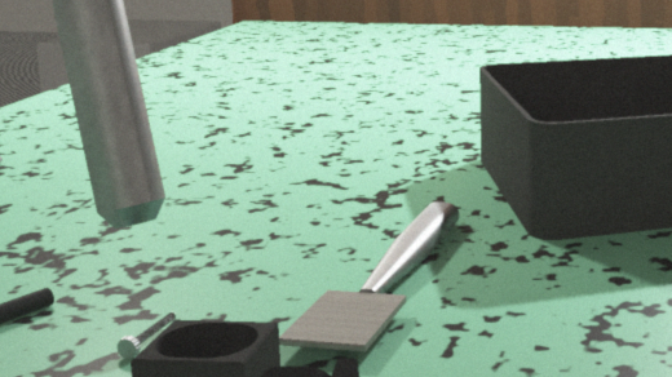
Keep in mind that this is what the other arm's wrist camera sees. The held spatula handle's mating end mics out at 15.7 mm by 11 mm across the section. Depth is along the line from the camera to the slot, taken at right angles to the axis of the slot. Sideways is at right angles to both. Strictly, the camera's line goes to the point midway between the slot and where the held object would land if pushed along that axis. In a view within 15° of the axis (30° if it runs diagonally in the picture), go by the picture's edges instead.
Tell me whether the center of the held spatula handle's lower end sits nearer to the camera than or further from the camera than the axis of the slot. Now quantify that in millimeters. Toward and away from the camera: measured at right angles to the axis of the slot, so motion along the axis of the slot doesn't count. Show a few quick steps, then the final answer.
Lower end at [135, 223], slot at [207, 339]
Gap along the axis ≈ 25.7 mm
Pushed straight in, it lands at [144, 339]
Its miss has a component of 11.6 px further from the camera
Scale that way ≈ 2.0 px/mm
Offset = 11.6 / 2.0 = 5.8 mm
So: 5.8 mm further
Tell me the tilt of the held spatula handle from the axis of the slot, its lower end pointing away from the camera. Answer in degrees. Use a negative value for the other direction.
-16
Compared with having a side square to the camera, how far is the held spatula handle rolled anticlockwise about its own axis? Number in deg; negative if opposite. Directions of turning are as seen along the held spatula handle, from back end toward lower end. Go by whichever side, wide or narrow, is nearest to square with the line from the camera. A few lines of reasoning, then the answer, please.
Across its lower end, its midline runs from [120, 227] to [150, 219]
Square to the camera, that would run from [118, 228] to [152, 219]
So it's rolled about 27° anticlockwise
So: 27
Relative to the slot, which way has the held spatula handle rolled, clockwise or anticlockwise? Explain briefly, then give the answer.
Across its lower end, its midline runs from [120, 227] to [150, 219]
Matched to the slot, that would run from [127, 226] to [144, 221]
So it's rolled about 33° clockwise
So: Clockwise
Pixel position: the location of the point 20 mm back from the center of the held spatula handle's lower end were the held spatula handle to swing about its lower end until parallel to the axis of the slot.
[128, 130]
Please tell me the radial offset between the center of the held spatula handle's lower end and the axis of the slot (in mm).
13.4
